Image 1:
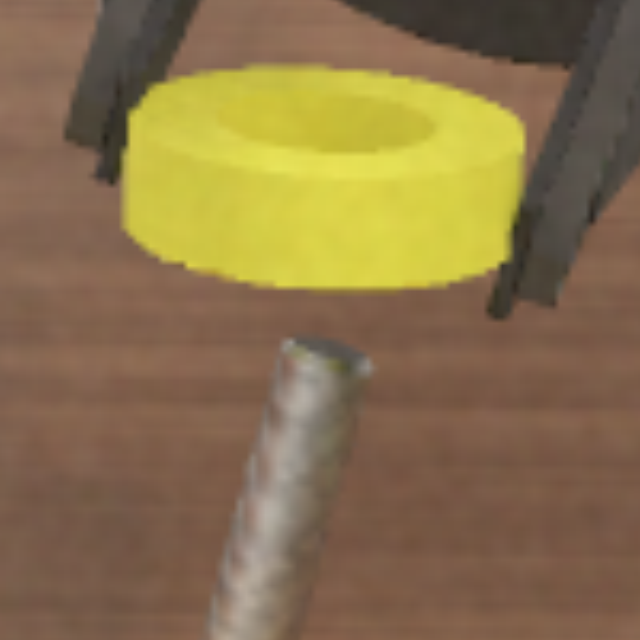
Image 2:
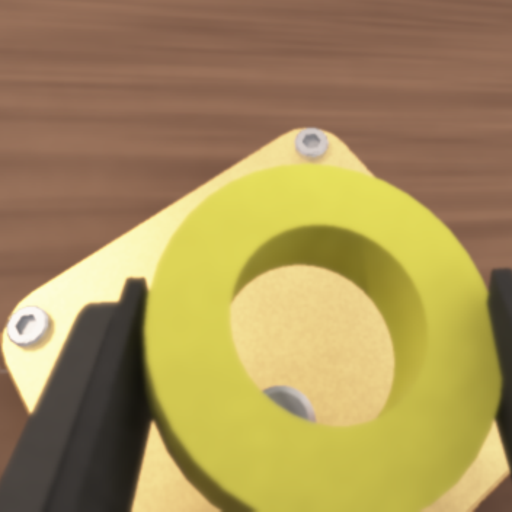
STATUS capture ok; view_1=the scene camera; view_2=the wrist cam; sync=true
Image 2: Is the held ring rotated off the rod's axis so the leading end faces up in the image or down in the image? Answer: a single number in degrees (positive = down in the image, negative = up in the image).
4
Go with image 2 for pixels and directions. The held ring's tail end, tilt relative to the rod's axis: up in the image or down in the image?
Up
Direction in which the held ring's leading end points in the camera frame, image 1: [-0.06, 0.93, 0.36]
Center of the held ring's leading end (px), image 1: (320, 233)
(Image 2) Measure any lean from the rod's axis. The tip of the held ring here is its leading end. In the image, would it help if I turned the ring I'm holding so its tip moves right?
Yes
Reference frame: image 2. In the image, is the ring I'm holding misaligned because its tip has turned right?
No
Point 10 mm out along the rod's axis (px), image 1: (369, 207)
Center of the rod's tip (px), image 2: (279, 422)
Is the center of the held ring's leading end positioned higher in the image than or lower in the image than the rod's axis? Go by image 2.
Higher
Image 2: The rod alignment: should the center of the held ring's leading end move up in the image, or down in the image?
Down
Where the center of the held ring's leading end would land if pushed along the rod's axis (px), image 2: (305, 371)
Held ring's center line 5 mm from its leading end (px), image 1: (324, 160)
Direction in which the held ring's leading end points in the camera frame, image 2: [-0.21, 0.60, 0.77]
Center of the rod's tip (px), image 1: (330, 348)
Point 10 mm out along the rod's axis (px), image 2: (278, 403)
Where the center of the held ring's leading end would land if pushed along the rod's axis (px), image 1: (287, 352)
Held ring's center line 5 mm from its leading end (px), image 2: (322, 328)
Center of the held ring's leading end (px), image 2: (308, 349)
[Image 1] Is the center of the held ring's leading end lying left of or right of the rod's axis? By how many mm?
Left, 2.6 mm
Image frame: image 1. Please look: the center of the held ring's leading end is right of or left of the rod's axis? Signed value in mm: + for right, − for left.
-2.6
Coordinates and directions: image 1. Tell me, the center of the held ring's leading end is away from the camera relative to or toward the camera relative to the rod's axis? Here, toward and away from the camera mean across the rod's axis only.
Toward
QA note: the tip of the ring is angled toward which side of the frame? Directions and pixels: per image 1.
Right
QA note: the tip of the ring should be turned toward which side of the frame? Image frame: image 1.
Left
